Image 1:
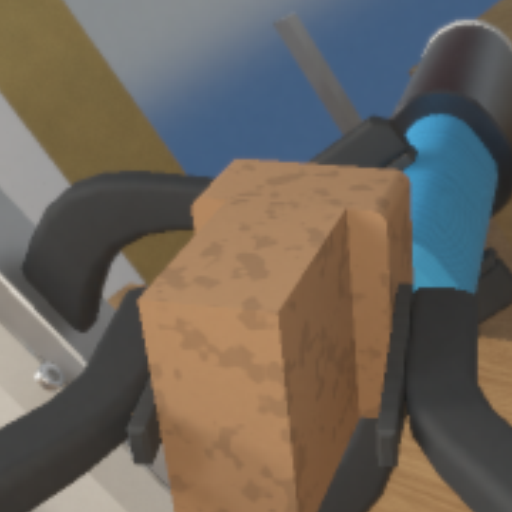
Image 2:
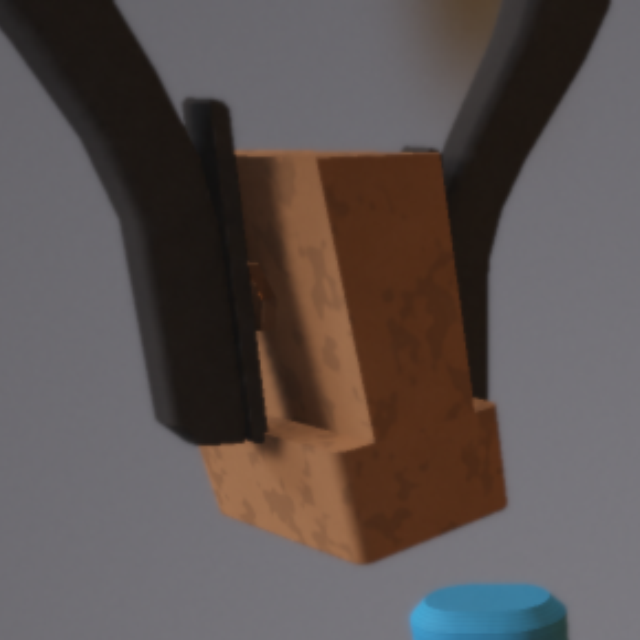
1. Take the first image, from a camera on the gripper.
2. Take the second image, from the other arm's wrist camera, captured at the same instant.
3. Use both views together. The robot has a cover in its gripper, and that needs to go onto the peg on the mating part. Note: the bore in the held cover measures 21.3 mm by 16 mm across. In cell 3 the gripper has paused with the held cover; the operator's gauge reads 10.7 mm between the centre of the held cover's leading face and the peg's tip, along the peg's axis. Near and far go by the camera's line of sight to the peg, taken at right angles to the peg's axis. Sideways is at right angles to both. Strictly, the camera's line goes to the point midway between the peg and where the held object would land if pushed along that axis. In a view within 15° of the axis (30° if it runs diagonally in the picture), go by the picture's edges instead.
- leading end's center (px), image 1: (326, 266)
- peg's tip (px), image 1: (404, 307)
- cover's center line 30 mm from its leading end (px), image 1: (238, 405)
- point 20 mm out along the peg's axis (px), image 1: (380, 382)
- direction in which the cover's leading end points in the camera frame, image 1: [0.17, -0.48, 0.86]
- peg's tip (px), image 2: (487, 596)
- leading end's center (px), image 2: (365, 510)
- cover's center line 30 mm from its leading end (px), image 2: (297, 204)
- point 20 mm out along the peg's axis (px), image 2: (467, 425)
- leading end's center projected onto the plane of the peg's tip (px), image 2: (381, 597)
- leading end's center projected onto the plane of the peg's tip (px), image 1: (342, 232)
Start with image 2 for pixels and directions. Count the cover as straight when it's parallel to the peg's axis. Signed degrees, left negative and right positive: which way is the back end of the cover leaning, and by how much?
-1.8°
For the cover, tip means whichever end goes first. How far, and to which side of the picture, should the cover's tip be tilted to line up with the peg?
1.8° to the left
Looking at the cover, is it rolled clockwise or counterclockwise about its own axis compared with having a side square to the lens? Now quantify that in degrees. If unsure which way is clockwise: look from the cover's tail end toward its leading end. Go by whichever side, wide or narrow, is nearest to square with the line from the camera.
counterclockwise, 34.1°
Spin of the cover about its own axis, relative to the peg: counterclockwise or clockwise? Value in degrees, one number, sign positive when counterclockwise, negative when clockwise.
-37.3
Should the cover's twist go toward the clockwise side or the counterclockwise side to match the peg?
counterclockwise
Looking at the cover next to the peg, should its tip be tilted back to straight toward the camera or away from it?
Its tip should be tilted back toward the camera.
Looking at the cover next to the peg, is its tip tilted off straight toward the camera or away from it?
Its tip is tilted off away from the camera.
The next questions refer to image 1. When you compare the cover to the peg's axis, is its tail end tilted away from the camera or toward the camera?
away
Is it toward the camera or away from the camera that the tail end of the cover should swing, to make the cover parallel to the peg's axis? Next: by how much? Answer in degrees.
toward, 5.4°
